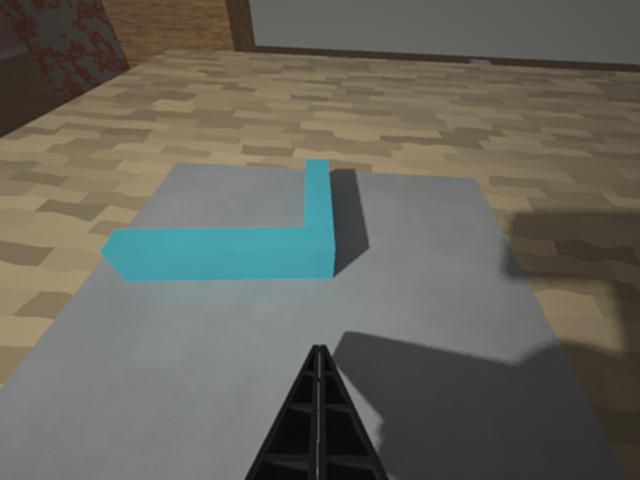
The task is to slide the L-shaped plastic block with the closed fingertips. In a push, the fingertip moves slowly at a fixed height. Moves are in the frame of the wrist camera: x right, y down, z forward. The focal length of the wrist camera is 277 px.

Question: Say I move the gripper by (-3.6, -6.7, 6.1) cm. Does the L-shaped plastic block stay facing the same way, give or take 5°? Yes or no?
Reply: No
